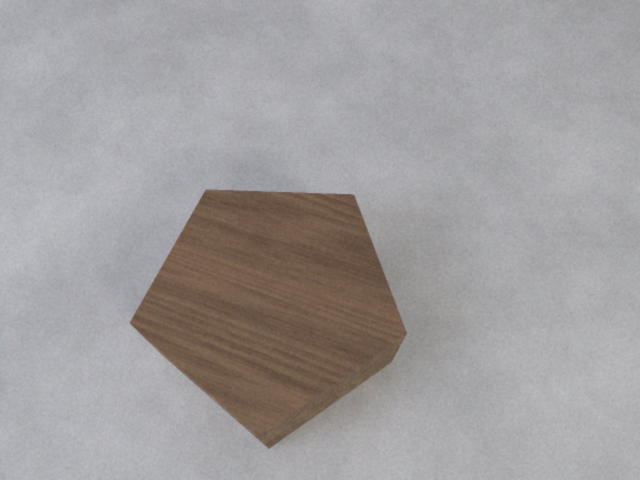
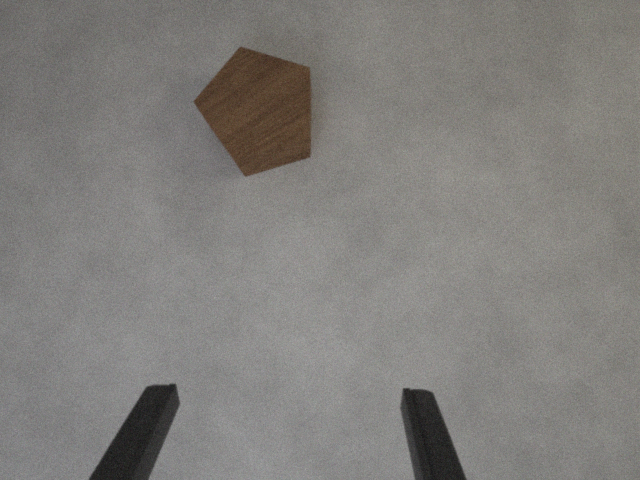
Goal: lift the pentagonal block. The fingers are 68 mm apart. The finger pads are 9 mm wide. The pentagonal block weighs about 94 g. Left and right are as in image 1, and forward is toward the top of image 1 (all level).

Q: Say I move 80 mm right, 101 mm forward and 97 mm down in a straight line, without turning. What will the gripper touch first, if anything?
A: Nothing
